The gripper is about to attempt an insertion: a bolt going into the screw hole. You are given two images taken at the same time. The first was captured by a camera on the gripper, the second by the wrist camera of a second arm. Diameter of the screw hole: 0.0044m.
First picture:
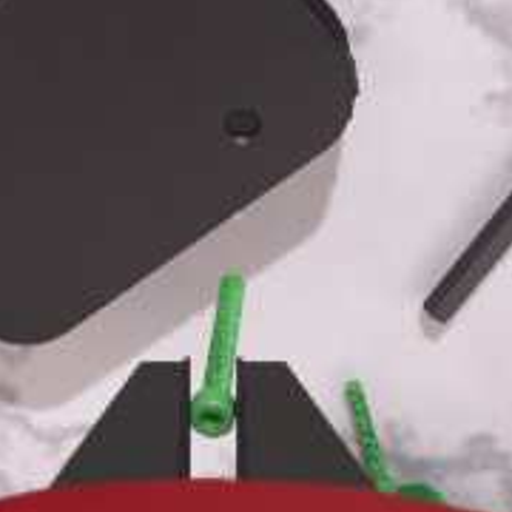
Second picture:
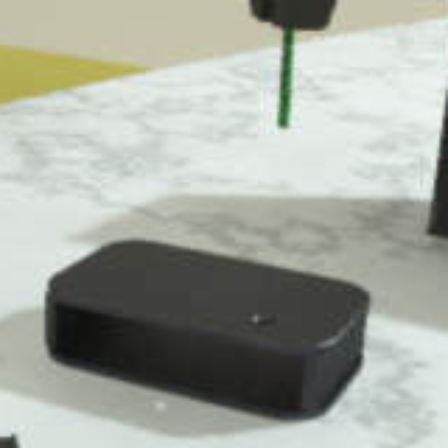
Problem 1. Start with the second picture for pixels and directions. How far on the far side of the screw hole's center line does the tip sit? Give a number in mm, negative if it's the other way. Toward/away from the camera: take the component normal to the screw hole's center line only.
0

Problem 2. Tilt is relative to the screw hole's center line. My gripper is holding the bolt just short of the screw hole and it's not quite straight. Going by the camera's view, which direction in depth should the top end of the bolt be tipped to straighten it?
Toward the camera

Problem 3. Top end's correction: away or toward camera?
toward

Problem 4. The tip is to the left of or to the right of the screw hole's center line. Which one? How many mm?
0 mm
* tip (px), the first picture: (233, 282)
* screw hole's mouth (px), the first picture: (242, 126)
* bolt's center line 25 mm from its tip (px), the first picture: (212, 412)
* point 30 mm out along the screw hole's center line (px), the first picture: (237, 221)
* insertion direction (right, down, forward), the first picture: [0.04, -0.49, 0.87]
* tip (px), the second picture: (283, 127)
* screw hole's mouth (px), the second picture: (264, 320)
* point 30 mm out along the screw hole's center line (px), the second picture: (274, 197)
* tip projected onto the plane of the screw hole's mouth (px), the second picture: (266, 320)
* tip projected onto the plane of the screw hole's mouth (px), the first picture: (242, 123)
